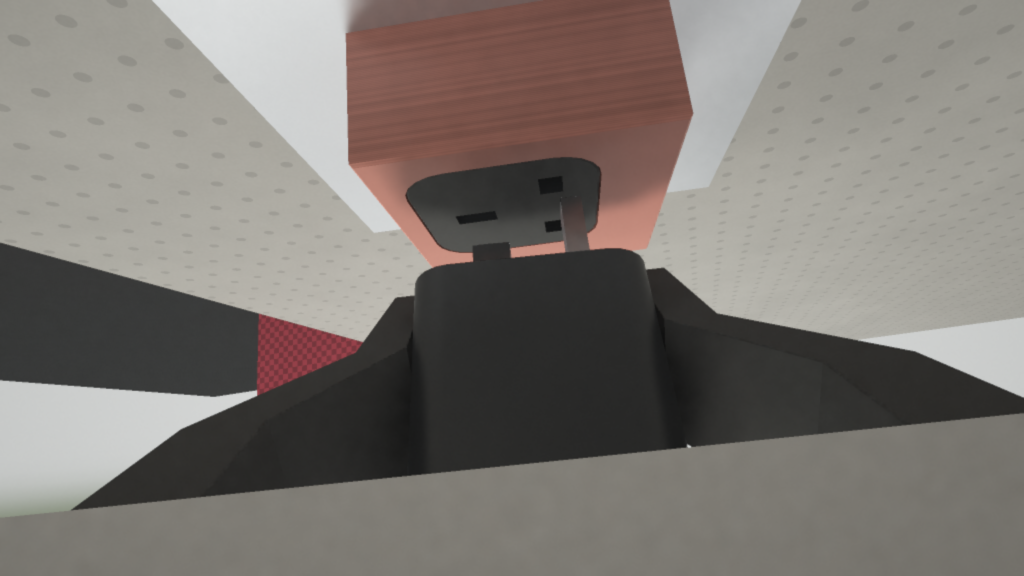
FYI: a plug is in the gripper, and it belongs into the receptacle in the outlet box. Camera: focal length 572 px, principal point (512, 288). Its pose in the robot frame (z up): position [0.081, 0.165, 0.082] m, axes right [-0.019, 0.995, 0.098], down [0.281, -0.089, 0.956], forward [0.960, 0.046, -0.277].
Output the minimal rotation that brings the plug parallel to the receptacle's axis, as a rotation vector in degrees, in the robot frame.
[-2, 17, 0]
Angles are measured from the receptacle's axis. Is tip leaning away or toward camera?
away
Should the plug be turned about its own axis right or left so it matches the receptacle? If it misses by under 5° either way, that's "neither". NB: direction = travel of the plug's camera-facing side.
neither
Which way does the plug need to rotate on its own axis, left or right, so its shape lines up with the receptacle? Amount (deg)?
Left, 3°
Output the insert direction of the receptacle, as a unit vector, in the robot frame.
[0.00, 0.00, -1.00]
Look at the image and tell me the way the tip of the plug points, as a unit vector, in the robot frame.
[0.30, 0.04, -0.95]
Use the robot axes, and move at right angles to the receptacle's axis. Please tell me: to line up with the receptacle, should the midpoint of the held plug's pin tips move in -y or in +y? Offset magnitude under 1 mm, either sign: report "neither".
-y
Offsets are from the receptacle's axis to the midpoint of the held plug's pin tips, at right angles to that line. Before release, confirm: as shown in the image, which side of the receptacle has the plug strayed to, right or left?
Right
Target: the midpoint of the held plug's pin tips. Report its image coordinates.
(526, 244)
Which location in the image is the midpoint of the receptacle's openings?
(510, 213)
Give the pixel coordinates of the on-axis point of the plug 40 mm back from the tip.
(543, 421)
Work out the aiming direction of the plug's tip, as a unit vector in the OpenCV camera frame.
[-0.06, -0.83, 0.55]
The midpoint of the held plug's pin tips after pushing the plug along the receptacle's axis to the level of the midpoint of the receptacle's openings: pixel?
(522, 211)
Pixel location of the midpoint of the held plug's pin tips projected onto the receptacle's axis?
(513, 245)
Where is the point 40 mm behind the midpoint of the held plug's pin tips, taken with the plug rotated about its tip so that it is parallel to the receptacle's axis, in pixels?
(547, 433)
